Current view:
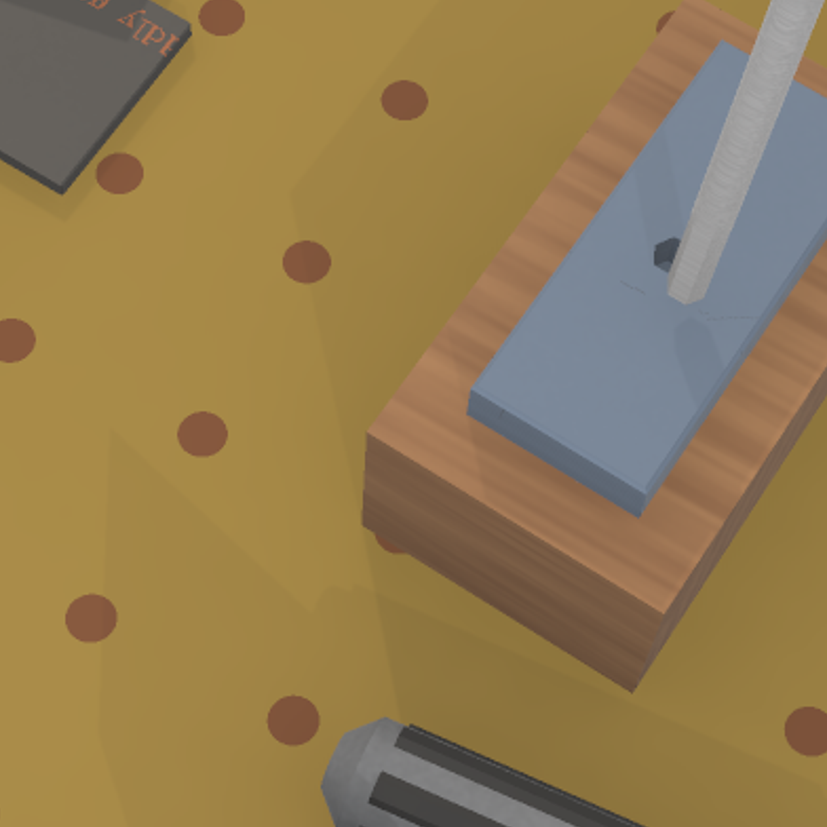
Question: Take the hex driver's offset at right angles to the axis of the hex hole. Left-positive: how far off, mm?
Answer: -1.8 mm
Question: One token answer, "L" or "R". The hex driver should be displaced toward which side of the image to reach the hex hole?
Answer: L
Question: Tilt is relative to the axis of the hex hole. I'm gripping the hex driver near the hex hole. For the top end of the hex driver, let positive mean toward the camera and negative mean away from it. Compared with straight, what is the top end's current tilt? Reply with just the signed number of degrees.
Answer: -10
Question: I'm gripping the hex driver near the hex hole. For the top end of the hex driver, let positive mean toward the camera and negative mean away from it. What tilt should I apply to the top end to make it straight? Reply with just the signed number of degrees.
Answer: 10
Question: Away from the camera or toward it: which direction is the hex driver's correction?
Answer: Away from the camera.
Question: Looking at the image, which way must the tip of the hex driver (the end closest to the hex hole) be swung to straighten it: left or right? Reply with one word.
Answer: right
